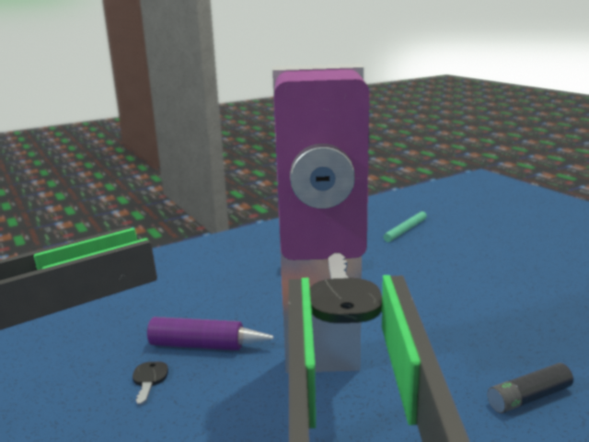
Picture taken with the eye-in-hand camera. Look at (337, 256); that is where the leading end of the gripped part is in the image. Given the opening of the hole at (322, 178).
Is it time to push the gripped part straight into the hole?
Yes. It's lined up and straight, so push it straight in.
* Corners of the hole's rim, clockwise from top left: (315, 176), (329, 175), (329, 181), (315, 181)
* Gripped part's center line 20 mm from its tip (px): (342, 285)
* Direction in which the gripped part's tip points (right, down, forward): [-0.01, -0.37, 0.93]
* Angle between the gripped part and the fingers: 0.1°
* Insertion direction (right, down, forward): [-0.01, -0.37, 0.93]
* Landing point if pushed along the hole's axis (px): (322, 178)
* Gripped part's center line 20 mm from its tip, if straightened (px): (342, 285)
